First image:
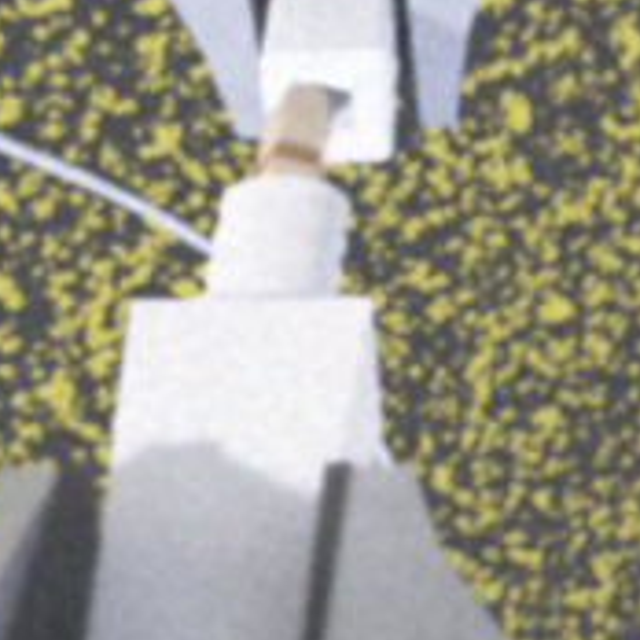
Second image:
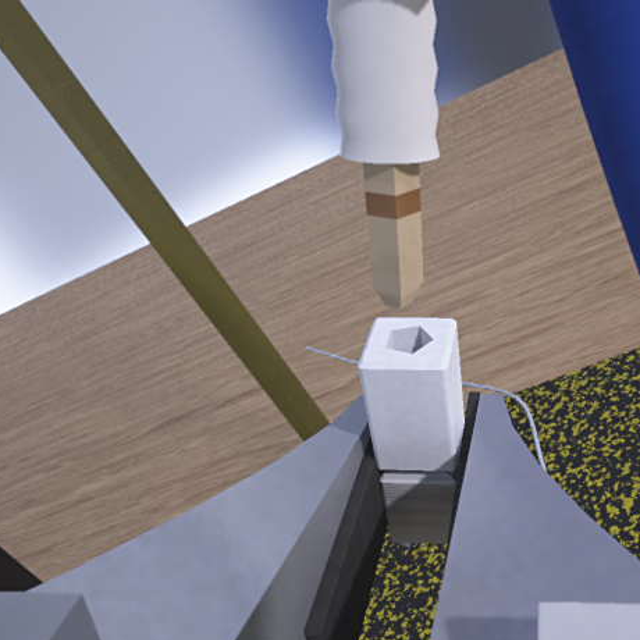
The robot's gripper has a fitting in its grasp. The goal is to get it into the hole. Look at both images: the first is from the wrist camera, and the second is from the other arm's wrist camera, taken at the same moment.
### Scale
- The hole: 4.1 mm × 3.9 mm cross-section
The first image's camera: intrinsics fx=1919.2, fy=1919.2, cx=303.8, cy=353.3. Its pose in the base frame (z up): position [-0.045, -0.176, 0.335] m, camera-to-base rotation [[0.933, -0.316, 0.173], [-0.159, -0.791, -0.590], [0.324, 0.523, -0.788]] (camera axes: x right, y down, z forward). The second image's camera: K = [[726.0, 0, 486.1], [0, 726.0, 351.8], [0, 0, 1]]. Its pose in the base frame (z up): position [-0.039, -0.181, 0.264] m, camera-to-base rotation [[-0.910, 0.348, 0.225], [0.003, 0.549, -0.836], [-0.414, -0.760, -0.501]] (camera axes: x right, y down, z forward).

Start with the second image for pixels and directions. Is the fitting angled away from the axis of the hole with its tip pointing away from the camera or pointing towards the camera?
Towards

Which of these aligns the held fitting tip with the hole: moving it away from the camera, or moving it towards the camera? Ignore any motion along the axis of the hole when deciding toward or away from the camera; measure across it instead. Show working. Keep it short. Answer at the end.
The second image: tip at (398, 302), hole at (408, 339)
The first image: tip at (304, 94), hole at (327, 110)
Let g be the gap along the axis, d the offset away from the second image's camera, and s the offset to the right in the second image
s ≈ -0.4 mm
In the second image it looks 2.8 mm out along the axis: 0.82 g + 0.58 d = 2.8
In the first image it looks -0.8 mm out along the axis: 0.45 g + 0.82 d + 0.35 s = -0.8
Solving: g = 6.5 mm, d = -4.4 mm
Answer: Away

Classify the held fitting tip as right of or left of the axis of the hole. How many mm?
0.4 mm left

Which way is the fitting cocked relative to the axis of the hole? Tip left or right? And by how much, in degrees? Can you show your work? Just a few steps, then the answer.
Tip at (398, 302)
20 mm back along its center line: (380, 5)
If it were straight, that would be at (358, 11)
The difference has a component of 23.4 px right
At about 17.0 px/mm, that's 23.4 / 17.0 = 1.4 mm
Its back end leans asin(1.4 / 20) = 4° that way, so its tip points left
Answer: 4° left
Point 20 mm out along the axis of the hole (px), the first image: (307, 285)
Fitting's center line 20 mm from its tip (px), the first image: (266, 320)
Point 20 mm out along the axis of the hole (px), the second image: (377, 101)
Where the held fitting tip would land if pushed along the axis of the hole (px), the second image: (407, 371)
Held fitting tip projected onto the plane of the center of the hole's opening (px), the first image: (311, 45)

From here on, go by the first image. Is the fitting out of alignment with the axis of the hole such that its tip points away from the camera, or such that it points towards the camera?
Towards

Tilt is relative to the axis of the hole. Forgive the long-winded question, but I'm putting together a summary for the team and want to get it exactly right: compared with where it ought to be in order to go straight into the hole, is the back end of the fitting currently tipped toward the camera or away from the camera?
Away

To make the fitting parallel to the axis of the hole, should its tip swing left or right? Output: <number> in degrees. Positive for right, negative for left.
-1

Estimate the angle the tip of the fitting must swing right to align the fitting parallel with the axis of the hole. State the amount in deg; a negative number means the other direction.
-1
